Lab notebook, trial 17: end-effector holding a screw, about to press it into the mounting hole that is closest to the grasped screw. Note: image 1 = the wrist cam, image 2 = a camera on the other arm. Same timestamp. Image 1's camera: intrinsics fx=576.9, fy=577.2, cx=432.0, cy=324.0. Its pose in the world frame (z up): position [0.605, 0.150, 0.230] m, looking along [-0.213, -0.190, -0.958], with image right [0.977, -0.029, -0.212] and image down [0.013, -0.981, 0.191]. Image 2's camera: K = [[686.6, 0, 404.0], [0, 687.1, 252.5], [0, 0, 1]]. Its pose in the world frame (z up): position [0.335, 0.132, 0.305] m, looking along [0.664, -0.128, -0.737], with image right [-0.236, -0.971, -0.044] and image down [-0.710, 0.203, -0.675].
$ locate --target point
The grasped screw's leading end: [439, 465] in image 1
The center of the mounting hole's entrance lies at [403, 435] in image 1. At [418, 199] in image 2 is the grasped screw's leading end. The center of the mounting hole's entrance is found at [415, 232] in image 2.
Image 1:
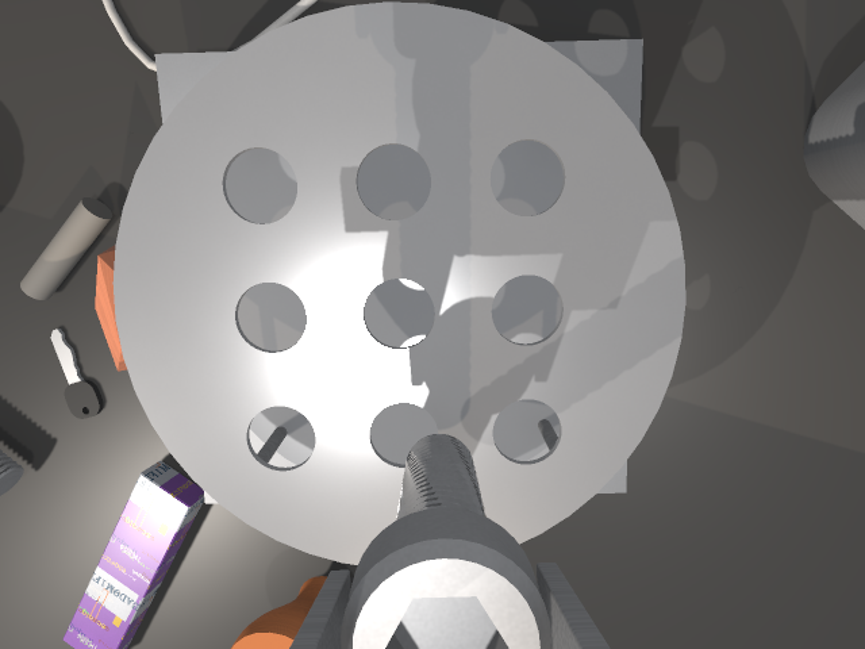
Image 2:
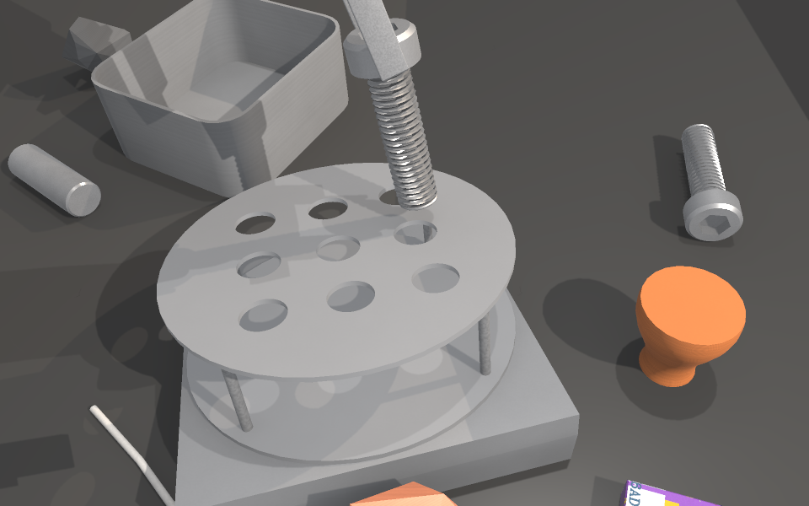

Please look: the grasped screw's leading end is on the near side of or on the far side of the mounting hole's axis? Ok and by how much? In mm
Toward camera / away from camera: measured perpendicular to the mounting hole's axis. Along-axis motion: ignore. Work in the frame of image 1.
far side, 4 mm

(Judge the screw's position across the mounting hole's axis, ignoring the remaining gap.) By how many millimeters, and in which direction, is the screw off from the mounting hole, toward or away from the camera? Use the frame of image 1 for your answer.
4 mm away from the camera

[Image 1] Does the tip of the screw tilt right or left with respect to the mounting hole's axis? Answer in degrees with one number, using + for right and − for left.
0

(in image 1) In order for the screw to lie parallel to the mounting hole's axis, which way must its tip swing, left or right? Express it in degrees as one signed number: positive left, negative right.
0

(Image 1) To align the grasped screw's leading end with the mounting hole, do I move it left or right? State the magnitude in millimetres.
left, 11 mm

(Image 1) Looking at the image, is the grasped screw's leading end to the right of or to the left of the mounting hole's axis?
right

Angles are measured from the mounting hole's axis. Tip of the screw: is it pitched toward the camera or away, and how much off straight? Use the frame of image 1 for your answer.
Away, 7°
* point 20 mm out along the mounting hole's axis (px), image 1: [400, 463]
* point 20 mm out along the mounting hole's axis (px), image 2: [411, 196]
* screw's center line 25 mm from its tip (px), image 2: [407, 154]
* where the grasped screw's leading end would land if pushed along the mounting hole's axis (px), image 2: [420, 218]
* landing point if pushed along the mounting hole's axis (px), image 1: [438, 450]

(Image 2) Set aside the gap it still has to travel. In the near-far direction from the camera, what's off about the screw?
It's too far from the camera.

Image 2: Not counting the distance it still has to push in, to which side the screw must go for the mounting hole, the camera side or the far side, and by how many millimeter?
To the camera side, 11 mm.

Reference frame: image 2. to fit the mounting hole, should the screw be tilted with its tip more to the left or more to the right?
left

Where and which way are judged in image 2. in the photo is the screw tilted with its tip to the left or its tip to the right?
right
